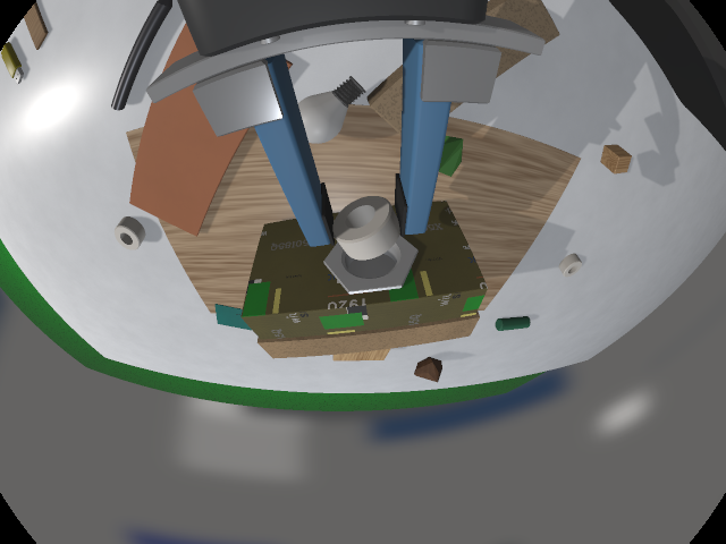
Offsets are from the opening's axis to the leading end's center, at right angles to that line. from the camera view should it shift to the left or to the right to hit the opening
to the left
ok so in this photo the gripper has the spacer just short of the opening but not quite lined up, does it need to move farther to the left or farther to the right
farther to the left
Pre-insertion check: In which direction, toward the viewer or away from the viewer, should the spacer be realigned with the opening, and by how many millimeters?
Away from the viewer, 8.0 mm
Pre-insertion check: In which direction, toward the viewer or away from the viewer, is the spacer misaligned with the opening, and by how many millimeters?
Toward the viewer, 8.0 mm
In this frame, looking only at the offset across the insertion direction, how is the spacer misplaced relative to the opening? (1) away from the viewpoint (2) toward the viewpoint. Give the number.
2
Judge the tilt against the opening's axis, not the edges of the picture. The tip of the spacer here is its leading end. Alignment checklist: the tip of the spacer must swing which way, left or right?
left
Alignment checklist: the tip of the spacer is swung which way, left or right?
right
